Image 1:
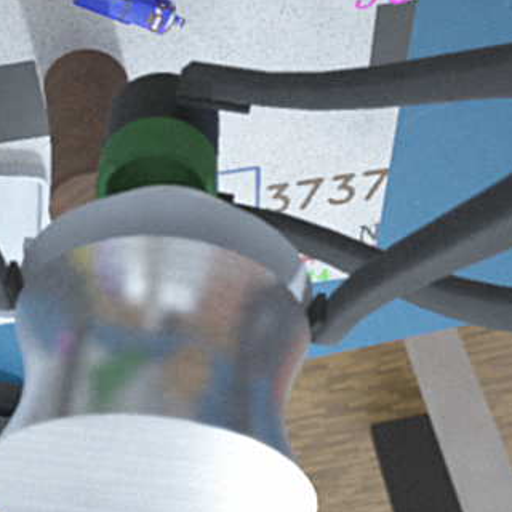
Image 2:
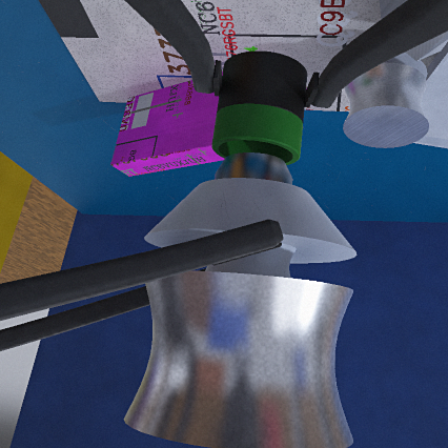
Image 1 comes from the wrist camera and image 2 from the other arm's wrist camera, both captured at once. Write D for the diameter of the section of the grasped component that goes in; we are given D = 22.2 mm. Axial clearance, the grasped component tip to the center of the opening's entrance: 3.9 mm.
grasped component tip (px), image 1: [171, 212]
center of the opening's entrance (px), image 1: [155, 198]
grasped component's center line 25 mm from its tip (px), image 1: [162, 302]
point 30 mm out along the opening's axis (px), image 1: [143, 300]
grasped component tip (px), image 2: [254, 162]
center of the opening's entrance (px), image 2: [255, 153]
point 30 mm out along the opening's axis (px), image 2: [243, 254]
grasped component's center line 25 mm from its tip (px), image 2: [249, 249]
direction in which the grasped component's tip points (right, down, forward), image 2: [0.08, -0.94, 0.33]
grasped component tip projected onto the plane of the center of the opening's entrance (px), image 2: [256, 149]
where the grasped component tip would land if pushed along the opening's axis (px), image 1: [172, 200]
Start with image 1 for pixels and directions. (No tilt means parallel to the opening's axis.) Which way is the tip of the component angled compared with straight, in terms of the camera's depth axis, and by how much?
Toward the camera, 2.9°
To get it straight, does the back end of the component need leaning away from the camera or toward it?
Toward the camera
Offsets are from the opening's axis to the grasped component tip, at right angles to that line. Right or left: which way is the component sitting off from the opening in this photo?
right
